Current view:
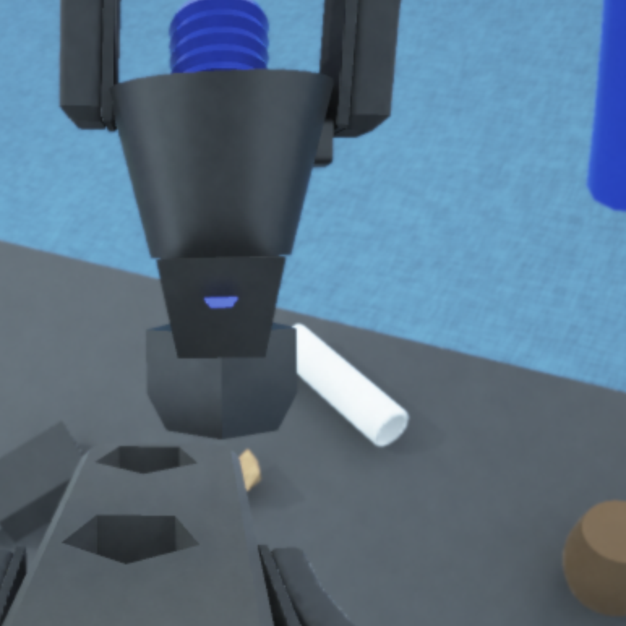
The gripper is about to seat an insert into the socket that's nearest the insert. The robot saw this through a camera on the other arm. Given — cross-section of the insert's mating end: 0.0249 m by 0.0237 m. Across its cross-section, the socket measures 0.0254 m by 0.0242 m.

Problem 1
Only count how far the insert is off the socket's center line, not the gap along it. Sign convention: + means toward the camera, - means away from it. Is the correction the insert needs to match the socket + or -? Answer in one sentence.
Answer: The correction is -.
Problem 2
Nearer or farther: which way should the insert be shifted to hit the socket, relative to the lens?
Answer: Farther
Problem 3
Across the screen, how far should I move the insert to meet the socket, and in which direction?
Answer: 16.2 mm to the left
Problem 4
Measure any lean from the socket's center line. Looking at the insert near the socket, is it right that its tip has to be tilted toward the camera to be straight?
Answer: No
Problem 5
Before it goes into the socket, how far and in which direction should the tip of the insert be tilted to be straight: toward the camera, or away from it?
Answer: 2° away from the camera
